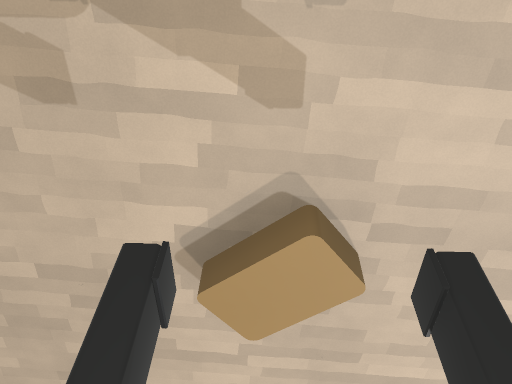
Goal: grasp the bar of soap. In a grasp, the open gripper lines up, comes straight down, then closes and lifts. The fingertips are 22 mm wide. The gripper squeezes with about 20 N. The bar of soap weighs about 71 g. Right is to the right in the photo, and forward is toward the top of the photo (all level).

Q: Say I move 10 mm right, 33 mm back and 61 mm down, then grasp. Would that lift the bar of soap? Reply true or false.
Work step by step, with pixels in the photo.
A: Open fingertips: (226, 221) and (388, 226)
Their height above the table: 15 mm
Way in: clear.
The fingers overlap it by 8 mm from their tips.
They meet a corner or a slope.
That's too steep for friction to hold.
Answer: false
